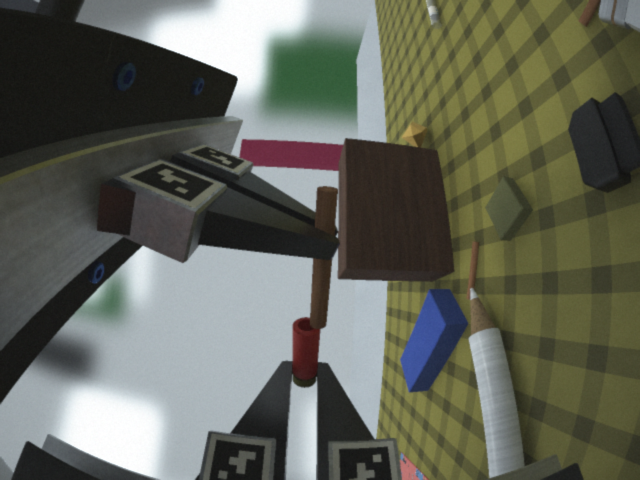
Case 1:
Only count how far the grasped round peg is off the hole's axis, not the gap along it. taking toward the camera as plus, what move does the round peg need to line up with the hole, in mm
+0.7 mm
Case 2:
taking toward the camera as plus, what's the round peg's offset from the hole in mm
-0.7 mm
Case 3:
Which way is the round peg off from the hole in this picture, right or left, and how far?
Right, 3.1 mm
